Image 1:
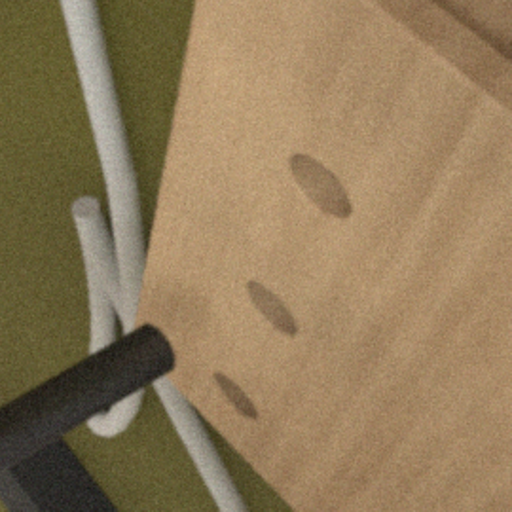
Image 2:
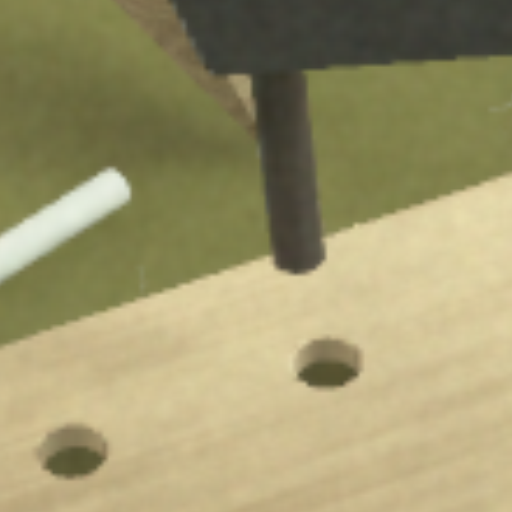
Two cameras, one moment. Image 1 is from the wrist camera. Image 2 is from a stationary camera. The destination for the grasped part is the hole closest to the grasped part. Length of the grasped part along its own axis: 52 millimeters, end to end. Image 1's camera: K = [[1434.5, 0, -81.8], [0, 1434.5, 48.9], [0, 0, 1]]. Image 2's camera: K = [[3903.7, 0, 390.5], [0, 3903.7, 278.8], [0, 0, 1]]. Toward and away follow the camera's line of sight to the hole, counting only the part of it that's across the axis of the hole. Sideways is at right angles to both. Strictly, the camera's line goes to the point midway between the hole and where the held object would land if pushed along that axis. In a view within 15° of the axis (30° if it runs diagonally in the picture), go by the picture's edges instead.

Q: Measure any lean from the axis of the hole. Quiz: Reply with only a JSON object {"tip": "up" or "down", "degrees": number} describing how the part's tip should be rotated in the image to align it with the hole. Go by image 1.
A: {"tip": "up", "degrees": 10}

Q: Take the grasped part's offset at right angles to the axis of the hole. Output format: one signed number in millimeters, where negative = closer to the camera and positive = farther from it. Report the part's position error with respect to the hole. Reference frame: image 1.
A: 1.5

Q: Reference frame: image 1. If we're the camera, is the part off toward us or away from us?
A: away from us

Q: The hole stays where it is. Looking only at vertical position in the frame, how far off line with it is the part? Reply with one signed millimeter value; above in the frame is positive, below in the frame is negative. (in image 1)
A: +4.5 mm
